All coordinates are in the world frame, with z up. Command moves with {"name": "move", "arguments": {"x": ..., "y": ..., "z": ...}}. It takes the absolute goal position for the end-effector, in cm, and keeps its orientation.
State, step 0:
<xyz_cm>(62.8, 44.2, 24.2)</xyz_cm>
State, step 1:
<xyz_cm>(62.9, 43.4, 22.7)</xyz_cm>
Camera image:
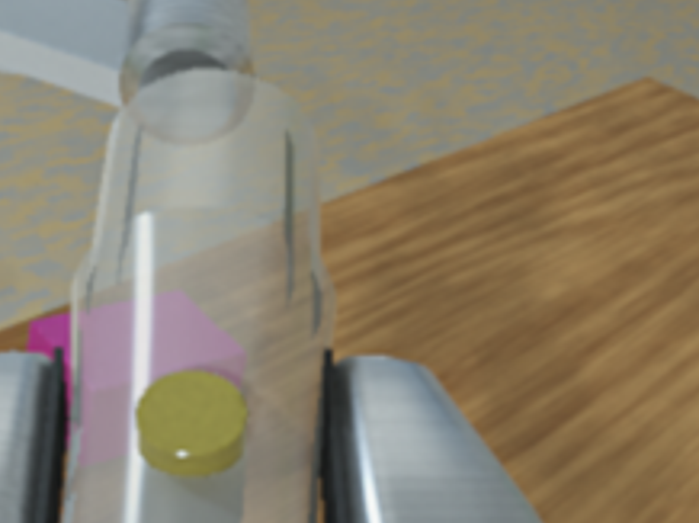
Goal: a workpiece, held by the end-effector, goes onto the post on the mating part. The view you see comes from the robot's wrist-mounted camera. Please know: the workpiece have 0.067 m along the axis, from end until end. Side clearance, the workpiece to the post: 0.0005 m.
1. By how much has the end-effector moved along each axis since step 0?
(0.1, -0.8, -1.5)
